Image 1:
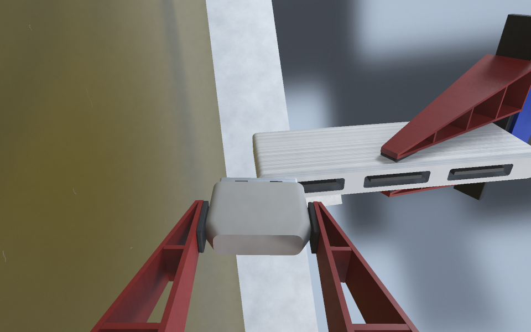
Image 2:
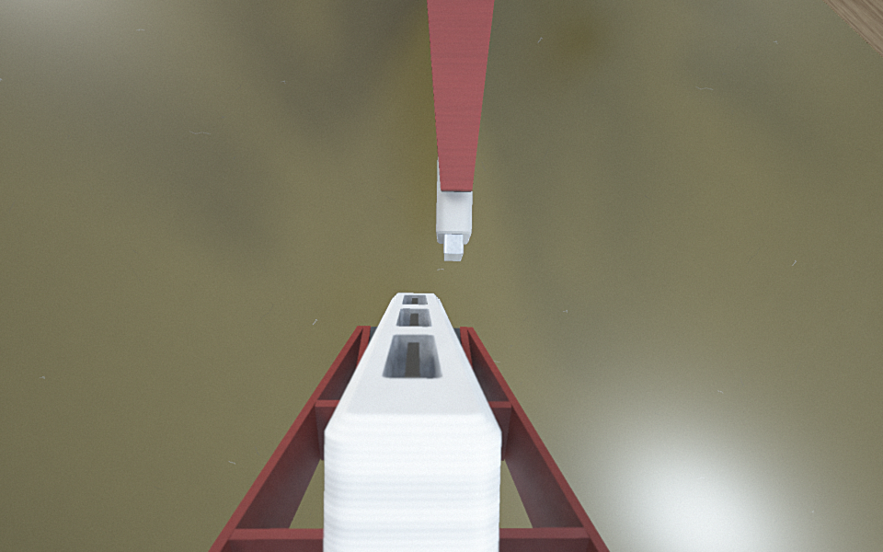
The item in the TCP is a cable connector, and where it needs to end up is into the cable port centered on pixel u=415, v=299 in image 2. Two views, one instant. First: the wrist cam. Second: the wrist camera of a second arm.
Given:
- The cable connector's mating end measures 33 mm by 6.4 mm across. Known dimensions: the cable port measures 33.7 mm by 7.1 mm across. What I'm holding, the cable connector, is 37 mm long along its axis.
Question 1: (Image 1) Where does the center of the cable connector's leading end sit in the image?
[258, 183]

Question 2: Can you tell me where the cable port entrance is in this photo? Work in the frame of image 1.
[310, 186]

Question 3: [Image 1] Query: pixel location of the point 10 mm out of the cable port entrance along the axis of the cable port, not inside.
[315, 199]

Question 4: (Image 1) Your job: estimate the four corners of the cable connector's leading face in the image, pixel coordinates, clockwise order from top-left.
[220, 177], [297, 178], [296, 190], [220, 189]

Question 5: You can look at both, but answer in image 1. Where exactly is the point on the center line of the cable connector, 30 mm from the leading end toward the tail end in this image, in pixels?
[258, 231]

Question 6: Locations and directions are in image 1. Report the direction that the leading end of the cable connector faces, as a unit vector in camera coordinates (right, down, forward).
[-0.01, -0.52, 0.86]

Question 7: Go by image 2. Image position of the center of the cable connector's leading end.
[452, 257]

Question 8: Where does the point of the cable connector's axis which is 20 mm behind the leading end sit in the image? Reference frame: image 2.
[453, 200]

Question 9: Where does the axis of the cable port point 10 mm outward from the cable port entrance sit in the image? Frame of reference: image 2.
[415, 266]

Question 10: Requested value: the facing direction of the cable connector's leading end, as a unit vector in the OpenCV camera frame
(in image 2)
[-0.02, 1.00, -0.04]

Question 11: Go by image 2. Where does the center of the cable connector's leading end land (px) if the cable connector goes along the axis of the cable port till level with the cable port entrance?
[452, 293]

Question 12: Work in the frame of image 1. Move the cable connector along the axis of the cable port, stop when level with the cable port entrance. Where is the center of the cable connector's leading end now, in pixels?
[256, 168]

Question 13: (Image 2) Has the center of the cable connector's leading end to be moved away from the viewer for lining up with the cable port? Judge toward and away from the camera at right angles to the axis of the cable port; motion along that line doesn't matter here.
No

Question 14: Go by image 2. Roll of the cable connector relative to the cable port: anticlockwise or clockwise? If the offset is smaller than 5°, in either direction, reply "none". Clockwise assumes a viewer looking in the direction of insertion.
none

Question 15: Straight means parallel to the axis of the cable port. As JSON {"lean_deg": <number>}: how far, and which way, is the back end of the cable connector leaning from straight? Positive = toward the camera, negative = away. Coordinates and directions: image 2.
{"lean_deg": -5.1}

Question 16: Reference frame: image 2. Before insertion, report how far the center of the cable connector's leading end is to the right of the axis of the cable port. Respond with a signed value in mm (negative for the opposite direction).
12

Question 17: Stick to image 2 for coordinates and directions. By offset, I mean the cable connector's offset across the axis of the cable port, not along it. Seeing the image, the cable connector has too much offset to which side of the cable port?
The right
